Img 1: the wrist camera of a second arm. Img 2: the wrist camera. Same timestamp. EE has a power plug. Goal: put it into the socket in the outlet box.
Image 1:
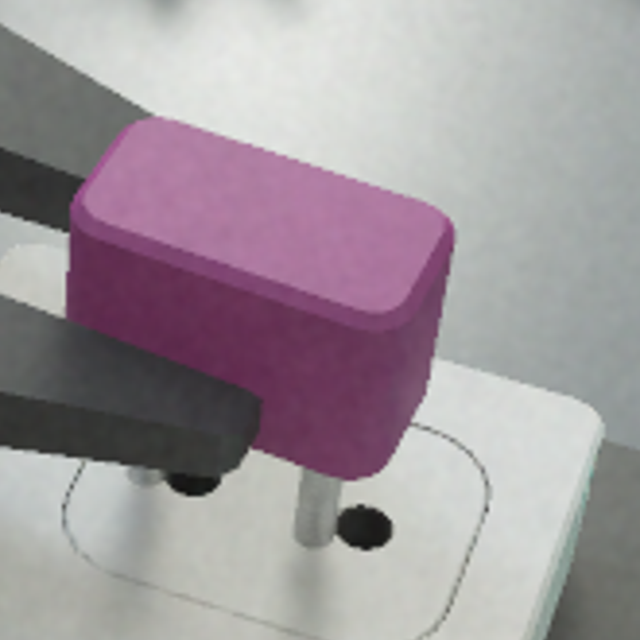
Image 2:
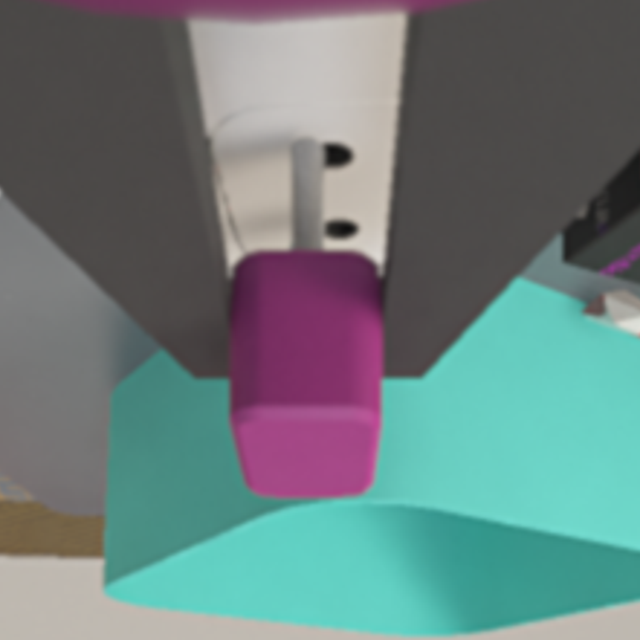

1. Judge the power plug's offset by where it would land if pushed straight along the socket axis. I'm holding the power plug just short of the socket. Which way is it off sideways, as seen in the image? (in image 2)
Left.
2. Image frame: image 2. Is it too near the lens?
Yes
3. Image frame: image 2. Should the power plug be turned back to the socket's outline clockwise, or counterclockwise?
counterclockwise
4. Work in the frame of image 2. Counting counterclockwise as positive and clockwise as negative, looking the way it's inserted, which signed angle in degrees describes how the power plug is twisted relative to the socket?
-4.0°
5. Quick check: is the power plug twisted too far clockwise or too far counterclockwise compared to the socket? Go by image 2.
clockwise
